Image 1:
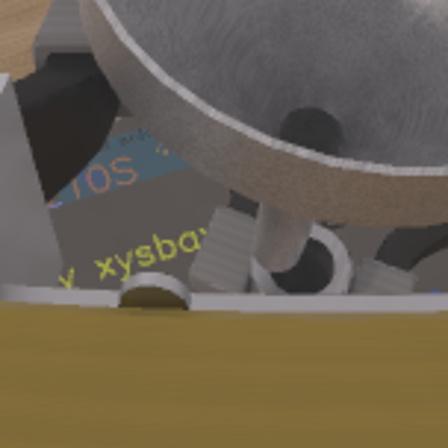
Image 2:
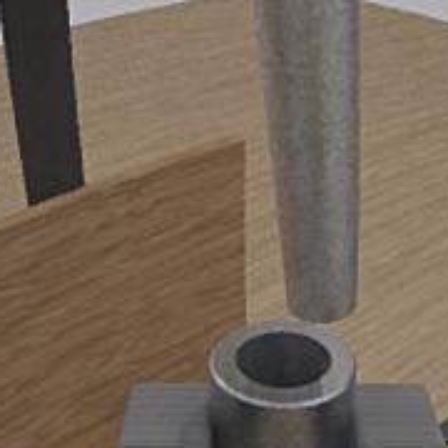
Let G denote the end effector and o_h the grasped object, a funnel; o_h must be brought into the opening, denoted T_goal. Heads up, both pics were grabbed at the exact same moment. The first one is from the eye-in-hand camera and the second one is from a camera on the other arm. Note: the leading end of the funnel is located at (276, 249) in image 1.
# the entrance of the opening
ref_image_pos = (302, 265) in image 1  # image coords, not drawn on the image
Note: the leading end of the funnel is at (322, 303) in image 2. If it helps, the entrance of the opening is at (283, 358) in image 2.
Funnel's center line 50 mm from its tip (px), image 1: (323, 97)
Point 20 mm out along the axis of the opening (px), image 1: (307, 219)
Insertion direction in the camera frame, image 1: [-0.08, 0.58, 0.81]
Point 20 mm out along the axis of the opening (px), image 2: (287, 209)
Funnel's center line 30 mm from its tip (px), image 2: (309, 57)
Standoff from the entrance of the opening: 7.0 mm
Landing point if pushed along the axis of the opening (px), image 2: (319, 351)
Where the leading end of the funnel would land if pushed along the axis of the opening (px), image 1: (275, 264)
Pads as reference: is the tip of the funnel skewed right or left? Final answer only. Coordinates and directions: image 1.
Left
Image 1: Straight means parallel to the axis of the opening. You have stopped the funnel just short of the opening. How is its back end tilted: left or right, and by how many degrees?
Right, 5°
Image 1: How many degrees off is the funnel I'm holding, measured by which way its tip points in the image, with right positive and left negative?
-5°
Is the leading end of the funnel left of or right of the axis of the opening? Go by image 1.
Left
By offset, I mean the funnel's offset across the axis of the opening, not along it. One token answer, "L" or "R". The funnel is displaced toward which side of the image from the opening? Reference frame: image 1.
L
